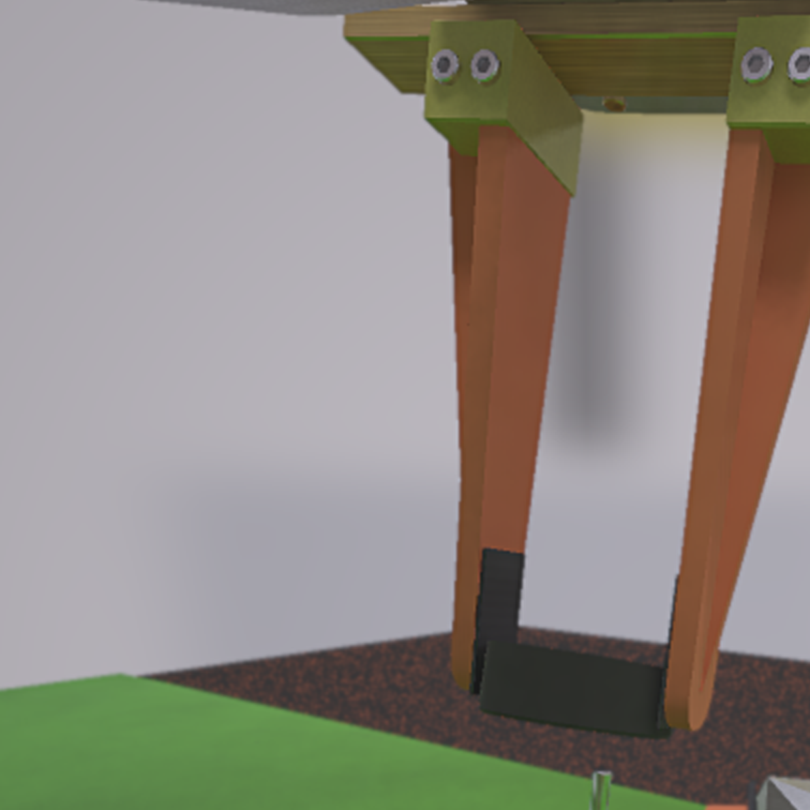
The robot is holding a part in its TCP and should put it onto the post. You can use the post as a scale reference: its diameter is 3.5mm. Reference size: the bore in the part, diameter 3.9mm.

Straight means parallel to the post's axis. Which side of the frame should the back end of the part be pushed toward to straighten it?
Left

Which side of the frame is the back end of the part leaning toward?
Right

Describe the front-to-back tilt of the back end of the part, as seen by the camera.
Leaning away from the camera

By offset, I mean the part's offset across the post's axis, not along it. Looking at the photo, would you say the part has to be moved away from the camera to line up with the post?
No

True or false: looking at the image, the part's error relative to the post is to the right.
False

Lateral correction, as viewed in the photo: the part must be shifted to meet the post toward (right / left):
Right

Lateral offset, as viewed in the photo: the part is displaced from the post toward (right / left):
Left
